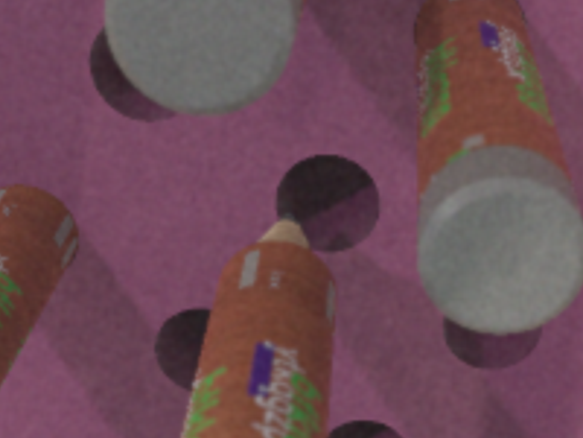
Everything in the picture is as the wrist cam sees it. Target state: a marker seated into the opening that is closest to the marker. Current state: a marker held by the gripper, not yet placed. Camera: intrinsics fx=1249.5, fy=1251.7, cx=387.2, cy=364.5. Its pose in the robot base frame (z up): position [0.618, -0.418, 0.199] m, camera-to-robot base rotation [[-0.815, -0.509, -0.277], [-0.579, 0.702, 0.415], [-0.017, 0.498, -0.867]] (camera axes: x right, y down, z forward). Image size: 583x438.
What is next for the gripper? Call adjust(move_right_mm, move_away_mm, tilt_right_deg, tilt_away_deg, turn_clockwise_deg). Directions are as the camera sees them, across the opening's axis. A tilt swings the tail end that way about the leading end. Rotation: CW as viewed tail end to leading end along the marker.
adjust(5.1, 0.8, -1, -2, 0)

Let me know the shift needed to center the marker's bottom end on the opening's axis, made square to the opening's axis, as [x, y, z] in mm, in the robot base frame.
[-5.0, -1.3, 0.0]

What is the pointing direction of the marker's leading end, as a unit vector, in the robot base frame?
[0.04, -0.02, -1.00]

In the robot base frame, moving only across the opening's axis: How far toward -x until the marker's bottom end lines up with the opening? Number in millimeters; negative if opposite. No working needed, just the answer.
5
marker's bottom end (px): [289, 218]
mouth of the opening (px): [327, 204]
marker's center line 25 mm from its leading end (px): [275, 307]
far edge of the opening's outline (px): [318, 251]
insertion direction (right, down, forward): [0.02, -0.50, 0.87]
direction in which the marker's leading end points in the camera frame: [0.00, -0.53, 0.85]
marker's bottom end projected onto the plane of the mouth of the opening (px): [294, 192]
